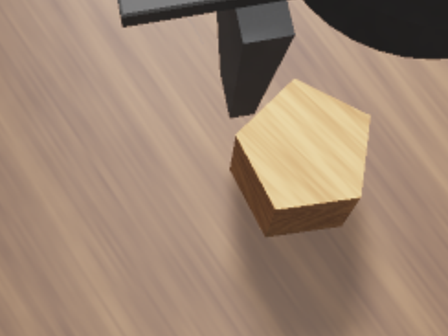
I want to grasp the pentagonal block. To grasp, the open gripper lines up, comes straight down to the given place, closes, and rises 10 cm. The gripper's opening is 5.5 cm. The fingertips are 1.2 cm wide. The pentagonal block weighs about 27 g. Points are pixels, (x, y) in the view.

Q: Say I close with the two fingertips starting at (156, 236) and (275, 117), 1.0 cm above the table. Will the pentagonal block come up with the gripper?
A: No.
